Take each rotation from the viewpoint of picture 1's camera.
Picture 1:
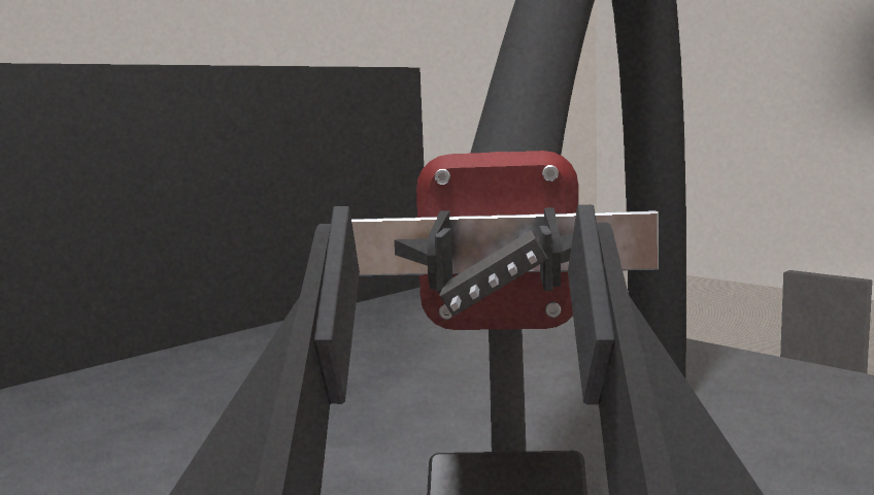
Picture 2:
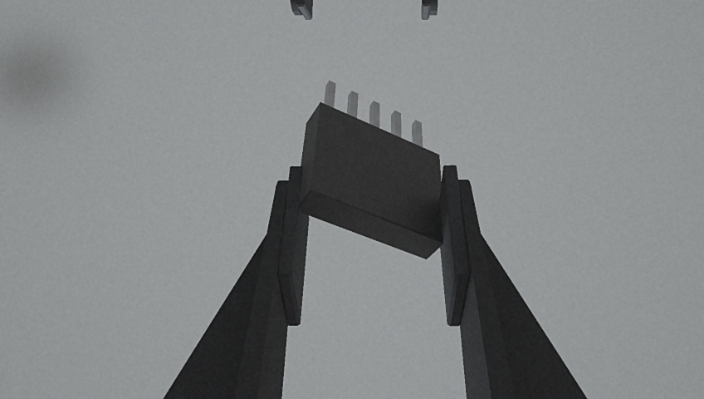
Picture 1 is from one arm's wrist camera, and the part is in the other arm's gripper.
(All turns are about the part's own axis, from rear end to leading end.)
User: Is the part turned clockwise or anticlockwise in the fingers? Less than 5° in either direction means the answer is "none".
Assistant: Anticlockwise

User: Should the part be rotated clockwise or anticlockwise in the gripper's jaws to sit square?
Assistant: Clockwise

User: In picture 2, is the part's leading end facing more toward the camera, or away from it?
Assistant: Away
